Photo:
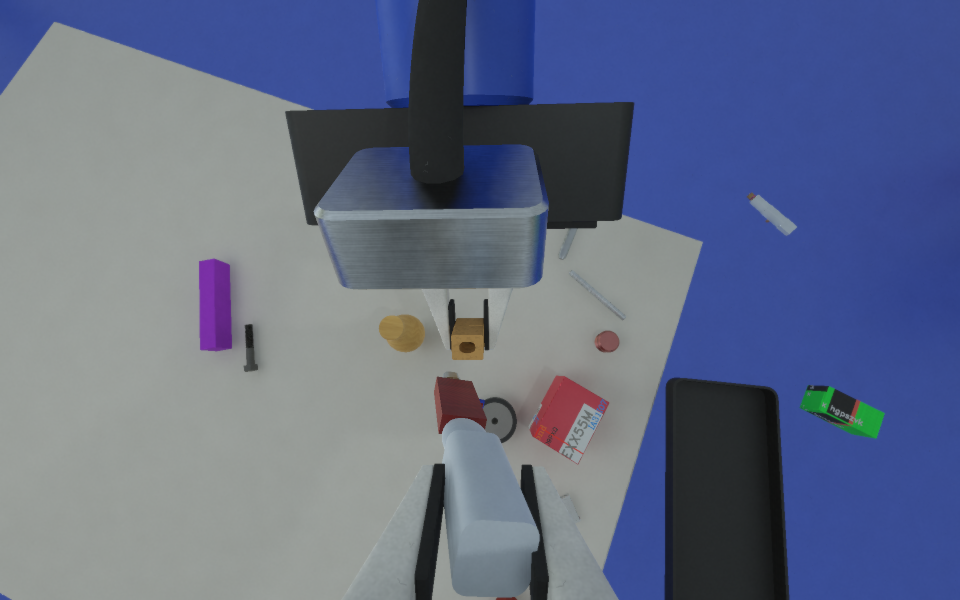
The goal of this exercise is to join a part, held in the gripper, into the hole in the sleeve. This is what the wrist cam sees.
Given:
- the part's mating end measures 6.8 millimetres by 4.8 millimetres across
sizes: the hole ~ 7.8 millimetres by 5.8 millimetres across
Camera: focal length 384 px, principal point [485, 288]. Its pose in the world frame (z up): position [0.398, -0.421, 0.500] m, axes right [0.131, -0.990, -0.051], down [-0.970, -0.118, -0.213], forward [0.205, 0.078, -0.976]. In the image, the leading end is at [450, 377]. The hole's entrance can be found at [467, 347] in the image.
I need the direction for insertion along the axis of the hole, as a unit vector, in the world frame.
[0.46, 0.08, -0.88]
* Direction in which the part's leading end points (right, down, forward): [-0.17, -0.11, 0.98]
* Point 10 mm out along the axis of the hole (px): [465, 356]
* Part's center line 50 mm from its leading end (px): [465, 435]

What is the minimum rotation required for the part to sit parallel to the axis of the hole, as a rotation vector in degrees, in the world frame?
[-9, -10, -6]

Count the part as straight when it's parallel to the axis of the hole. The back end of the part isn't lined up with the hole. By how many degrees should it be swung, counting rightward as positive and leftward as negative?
-10°
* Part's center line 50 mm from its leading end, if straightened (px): [430, 461]

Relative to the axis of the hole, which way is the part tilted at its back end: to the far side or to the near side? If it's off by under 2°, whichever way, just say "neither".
Near side

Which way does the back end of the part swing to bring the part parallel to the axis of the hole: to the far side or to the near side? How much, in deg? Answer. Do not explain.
Far side, 11°

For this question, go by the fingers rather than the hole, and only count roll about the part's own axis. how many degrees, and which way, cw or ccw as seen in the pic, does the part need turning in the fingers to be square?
11° ccw

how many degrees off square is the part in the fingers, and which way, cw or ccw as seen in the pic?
11° cw
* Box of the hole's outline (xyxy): [459, 342, 475, 353]
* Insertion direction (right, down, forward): [0.03, -0.27, 0.96]

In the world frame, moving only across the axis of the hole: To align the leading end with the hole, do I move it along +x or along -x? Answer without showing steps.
+x
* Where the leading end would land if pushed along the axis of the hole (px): [457, 348]
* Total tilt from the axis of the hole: 15°
